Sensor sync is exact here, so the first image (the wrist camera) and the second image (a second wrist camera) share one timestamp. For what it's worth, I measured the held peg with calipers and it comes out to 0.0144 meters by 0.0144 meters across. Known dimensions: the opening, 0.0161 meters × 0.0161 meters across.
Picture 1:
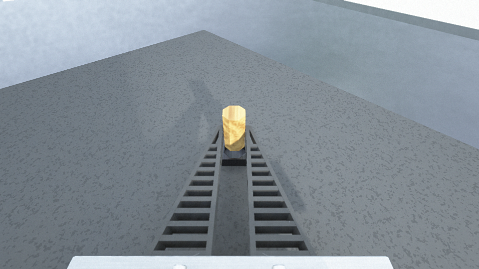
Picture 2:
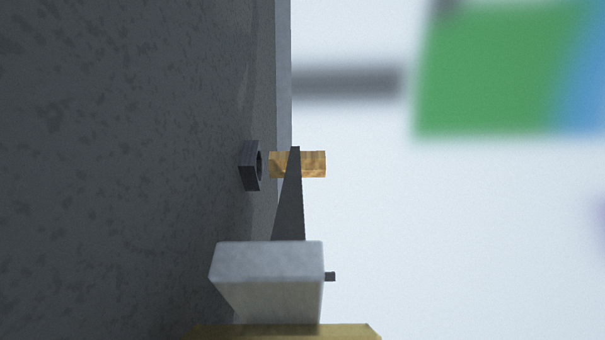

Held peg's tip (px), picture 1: (234, 143)
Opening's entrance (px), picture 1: (234, 149)
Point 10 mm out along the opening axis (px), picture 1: (234, 140)
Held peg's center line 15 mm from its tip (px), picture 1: (234, 129)
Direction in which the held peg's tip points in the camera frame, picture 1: [0.00, 0.69, 0.72]
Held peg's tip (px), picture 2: (270, 164)
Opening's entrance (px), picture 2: (259, 165)
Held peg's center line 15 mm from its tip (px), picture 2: (298, 164)
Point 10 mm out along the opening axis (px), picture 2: (277, 165)
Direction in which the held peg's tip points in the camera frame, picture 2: [-1.00, 0.02, 0.02]
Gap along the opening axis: 6 mm
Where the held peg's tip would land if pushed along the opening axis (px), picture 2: (259, 165)
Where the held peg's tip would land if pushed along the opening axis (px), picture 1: (234, 148)
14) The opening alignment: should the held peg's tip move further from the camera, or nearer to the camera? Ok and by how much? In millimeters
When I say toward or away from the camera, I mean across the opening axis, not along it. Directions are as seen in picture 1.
0 mm
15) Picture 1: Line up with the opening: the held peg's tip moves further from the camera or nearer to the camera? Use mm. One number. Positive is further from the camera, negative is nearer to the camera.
0
